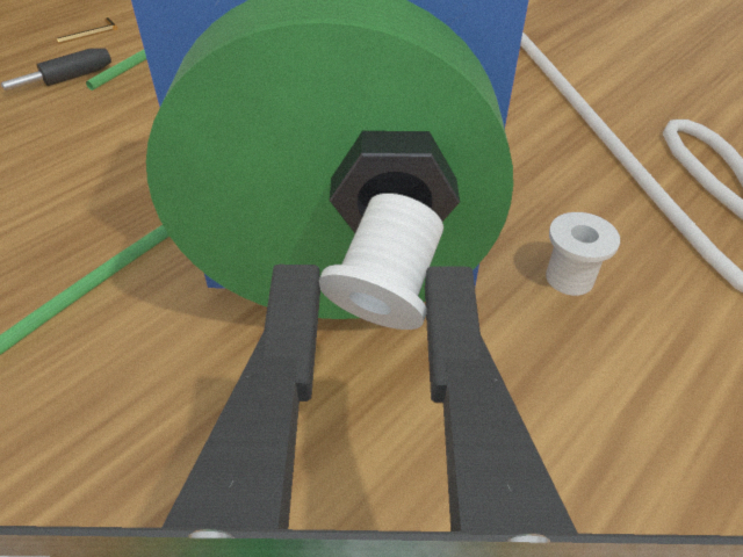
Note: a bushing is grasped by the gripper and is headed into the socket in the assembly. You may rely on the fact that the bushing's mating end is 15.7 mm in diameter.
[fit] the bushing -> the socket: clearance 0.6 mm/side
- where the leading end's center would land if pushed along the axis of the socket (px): [403, 176]

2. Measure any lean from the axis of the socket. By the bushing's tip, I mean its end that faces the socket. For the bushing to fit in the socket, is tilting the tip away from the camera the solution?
Yes

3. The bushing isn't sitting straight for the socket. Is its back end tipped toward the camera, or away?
Away

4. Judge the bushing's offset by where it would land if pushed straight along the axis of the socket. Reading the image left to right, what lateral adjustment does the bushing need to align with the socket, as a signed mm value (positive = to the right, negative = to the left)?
-2 mm

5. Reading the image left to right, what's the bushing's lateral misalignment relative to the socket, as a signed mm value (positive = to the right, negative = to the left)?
+2 mm
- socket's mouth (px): [394, 202]

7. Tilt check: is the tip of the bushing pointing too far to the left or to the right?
right

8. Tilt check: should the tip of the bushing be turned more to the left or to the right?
left
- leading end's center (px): [405, 217]

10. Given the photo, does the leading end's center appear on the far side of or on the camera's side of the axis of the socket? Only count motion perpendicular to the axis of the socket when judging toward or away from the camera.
camera's side

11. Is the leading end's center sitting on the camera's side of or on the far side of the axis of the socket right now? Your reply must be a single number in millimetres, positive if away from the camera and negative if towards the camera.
-7
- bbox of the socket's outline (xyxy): [357, 171, 432, 230]
